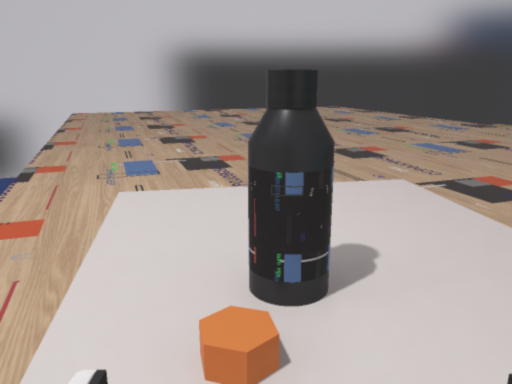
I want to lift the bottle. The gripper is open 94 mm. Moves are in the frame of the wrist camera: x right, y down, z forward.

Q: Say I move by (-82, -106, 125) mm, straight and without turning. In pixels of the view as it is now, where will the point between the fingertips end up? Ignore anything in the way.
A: (123, 75)

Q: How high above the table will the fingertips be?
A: 125 mm

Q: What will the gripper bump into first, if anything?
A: Nothing

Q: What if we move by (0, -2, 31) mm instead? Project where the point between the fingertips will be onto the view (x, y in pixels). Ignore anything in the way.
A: (293, 329)

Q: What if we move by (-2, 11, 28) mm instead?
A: (287, 376)
